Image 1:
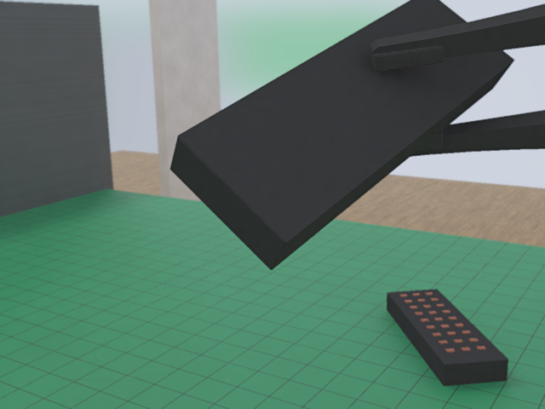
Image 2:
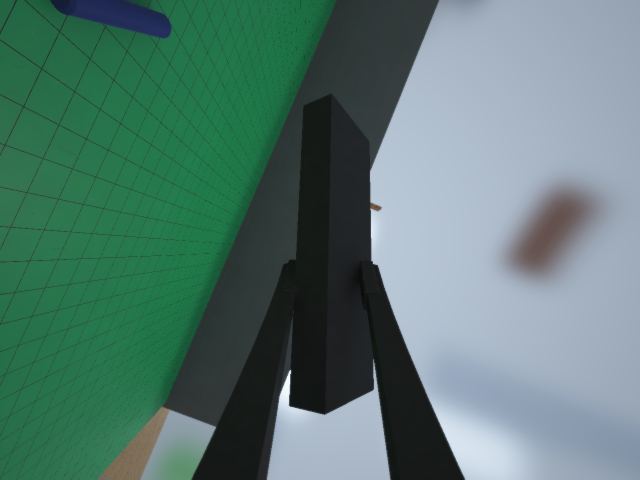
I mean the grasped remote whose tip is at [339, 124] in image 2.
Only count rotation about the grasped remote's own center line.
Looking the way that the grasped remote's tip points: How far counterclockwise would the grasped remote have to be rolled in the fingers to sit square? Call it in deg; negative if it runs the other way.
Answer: -30
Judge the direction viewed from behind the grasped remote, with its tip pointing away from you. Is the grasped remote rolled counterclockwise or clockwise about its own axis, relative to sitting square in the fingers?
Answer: counterclockwise
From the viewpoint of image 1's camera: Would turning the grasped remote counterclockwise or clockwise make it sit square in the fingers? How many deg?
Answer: counterclockwise, 30°
